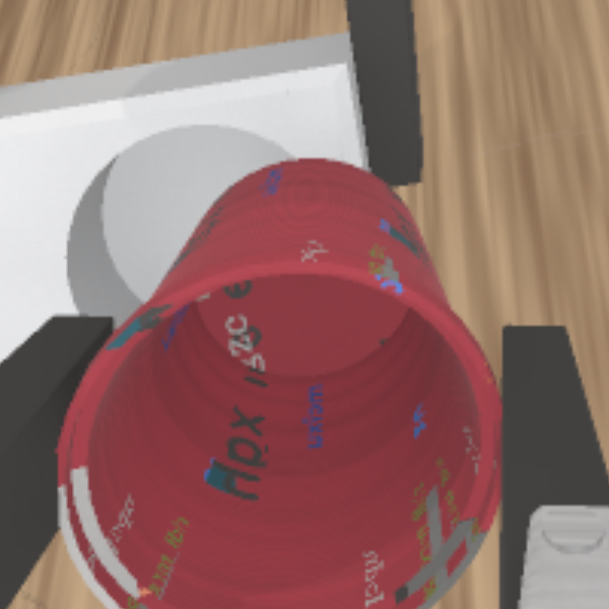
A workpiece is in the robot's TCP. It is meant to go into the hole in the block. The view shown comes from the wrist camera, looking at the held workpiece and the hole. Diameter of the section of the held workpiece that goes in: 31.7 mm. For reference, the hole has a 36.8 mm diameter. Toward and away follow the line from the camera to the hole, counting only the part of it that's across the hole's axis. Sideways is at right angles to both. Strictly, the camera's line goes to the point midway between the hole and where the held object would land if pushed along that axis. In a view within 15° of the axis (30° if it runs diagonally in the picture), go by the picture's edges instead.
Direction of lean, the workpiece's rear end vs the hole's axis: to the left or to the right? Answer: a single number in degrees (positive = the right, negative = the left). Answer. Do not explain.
+6
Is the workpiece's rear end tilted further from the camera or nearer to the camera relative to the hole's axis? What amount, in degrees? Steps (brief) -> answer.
If it were straight, the workpiece would be seen about 27° from end-on
It's seen about 30° from end-on
Its rear end leans 30 - 27 = 3° further from the camera, so its leading end points nearer to the camera
Answer: Further, 3°
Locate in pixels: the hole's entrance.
[204, 257]
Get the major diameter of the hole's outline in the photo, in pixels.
274 px
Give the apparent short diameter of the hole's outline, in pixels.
262 px
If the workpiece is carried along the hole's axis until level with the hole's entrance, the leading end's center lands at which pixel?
[308, 263]
